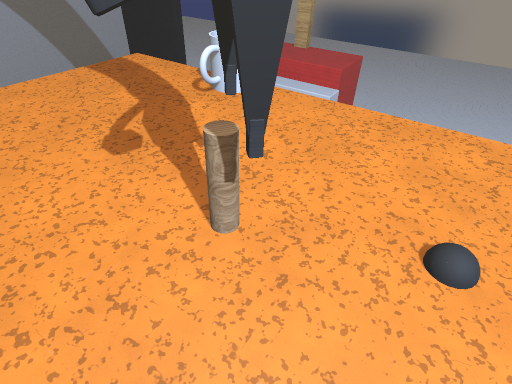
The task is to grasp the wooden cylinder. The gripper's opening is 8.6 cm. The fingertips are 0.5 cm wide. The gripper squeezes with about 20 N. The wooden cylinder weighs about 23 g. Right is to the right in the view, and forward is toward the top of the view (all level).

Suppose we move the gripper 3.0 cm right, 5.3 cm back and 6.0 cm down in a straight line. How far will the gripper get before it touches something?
All the way
